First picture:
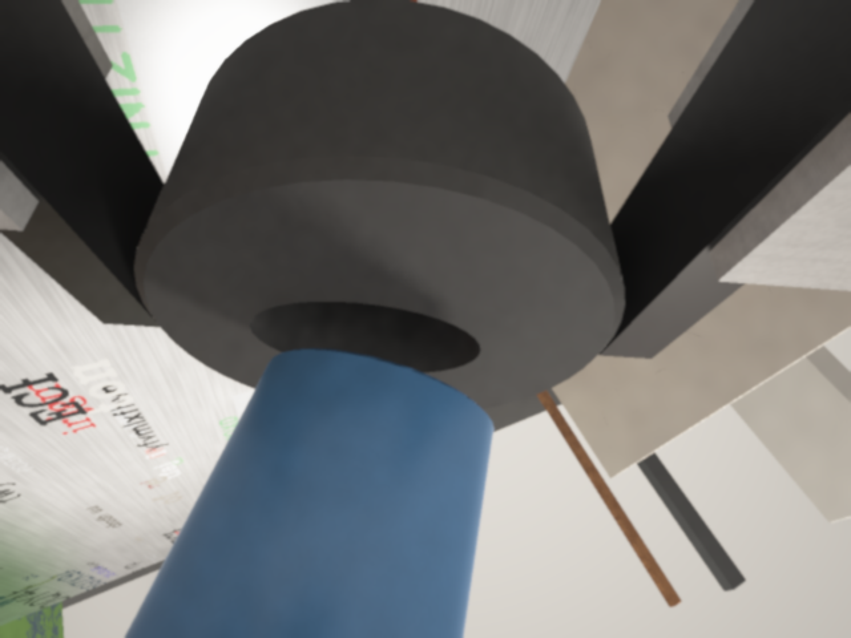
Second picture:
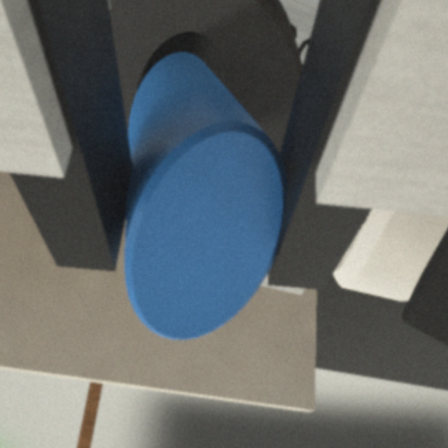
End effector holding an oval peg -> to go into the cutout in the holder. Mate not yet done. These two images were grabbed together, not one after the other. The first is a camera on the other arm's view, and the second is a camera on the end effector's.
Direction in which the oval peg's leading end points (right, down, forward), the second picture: [-0.19, -0.48, 0.86]
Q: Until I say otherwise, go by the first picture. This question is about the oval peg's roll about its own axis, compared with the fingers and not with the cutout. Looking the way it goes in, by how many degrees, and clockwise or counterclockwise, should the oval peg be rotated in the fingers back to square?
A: It should be rotated 13° counterclockwise back to square.
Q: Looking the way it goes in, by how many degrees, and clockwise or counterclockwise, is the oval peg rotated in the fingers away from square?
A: It's rotated 13° clockwise away from square.
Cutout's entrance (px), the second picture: [178, 98]
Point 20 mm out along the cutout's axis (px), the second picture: [171, 124]
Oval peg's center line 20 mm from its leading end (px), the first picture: [345, 510]
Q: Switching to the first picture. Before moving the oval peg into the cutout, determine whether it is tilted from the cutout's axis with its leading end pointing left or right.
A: Right
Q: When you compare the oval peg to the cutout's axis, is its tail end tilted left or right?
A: Left
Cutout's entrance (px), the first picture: [369, 342]
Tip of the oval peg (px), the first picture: [382, 395]
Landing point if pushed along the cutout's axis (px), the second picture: [175, 107]
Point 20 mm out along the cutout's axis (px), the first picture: [358, 451]
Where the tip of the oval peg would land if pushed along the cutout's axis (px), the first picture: [386, 344]
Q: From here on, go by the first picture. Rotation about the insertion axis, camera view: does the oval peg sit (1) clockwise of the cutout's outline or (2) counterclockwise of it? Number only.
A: 2
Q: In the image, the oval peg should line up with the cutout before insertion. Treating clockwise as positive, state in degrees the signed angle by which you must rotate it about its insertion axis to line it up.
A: +3°
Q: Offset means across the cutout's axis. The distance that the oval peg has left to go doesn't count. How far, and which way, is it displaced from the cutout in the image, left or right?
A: 3.2 mm right
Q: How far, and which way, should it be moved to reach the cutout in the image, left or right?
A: 3.2 mm left
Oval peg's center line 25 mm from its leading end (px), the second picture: [178, 142]
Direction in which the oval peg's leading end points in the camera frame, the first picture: [0.22, -0.75, 0.63]
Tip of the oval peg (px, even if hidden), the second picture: [171, 119]
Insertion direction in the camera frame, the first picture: [0.03, -0.86, 0.51]
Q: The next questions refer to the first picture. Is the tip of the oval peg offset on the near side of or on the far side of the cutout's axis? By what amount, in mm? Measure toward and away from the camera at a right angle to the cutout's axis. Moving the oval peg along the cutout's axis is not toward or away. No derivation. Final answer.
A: 0.4 mm to the far side
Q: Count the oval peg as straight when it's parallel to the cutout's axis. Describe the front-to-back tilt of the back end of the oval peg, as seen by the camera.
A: Leaning toward the camera
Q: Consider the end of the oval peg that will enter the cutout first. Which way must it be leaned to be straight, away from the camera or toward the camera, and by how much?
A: Toward the camera, 8°
